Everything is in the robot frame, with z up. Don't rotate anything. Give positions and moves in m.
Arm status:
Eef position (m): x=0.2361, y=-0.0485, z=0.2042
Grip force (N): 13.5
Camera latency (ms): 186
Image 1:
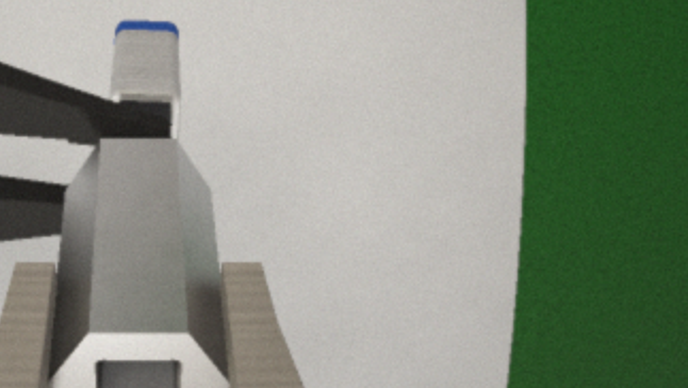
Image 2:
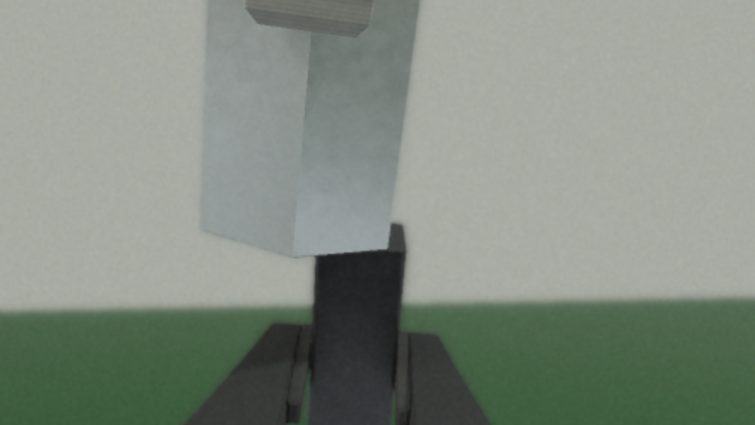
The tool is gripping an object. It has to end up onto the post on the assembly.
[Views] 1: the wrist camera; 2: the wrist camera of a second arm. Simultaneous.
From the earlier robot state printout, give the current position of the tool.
x=0.2361, y=-0.0485, z=0.2042
